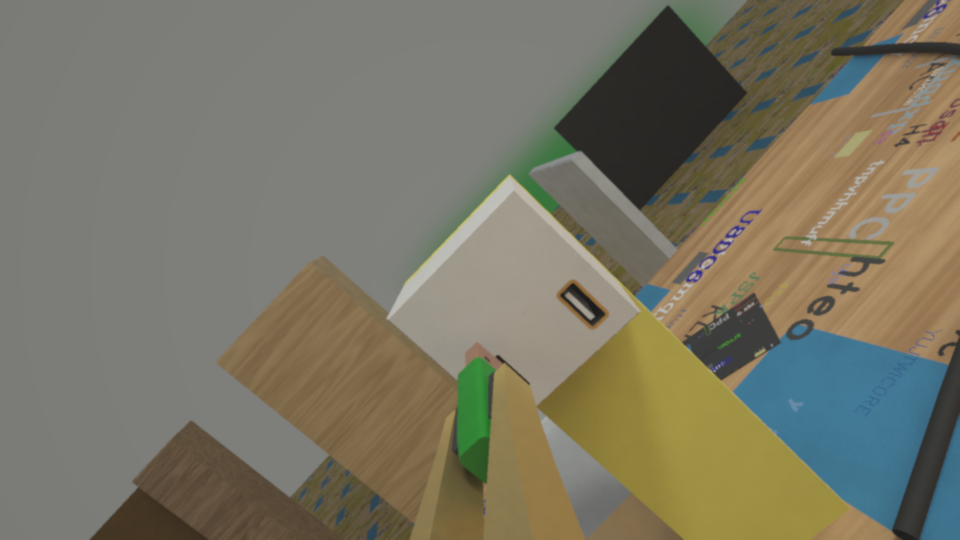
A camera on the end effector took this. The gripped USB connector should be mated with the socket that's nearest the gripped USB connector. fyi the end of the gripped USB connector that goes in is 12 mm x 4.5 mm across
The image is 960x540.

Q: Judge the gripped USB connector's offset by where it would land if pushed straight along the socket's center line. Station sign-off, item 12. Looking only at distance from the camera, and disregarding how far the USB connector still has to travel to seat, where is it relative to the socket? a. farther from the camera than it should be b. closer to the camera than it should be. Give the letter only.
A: b
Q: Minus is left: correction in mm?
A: 5.3 mm
